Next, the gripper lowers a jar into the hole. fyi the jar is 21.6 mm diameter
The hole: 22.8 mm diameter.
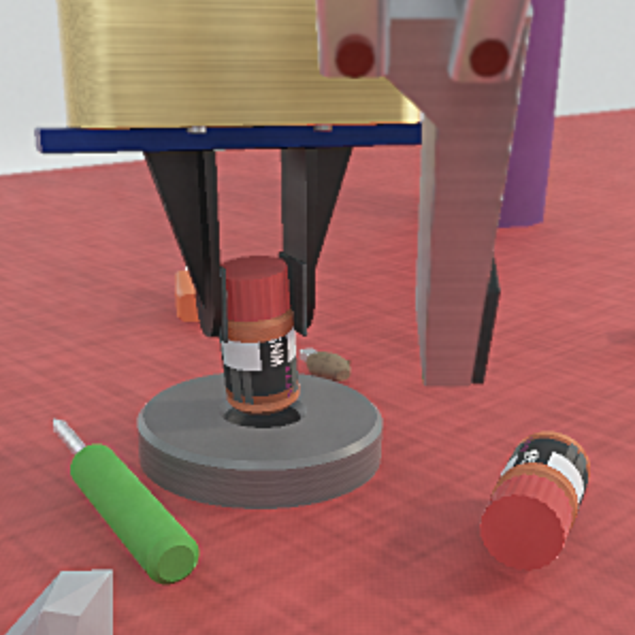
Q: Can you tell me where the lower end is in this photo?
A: (263, 401)

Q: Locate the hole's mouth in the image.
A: (262, 410)

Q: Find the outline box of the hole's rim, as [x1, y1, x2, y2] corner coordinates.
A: [224, 396, 300, 425]

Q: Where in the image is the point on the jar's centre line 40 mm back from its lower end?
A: (250, 273)

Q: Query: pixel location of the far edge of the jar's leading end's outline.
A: (263, 388)

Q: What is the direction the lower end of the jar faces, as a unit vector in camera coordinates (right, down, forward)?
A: [0.07, 0.87, 0.49]

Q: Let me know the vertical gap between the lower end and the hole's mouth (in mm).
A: 2.9 mm

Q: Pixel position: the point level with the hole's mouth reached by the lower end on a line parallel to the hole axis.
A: (263, 410)

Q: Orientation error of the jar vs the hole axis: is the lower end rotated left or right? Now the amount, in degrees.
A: right, 5°

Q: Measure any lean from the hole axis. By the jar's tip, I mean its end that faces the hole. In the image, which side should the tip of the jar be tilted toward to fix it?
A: Left

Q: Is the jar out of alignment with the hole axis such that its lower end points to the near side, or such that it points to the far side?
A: far side

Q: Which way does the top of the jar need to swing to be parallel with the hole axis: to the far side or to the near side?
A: far side

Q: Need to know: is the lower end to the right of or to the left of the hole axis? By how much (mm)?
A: right, 0.3 mm
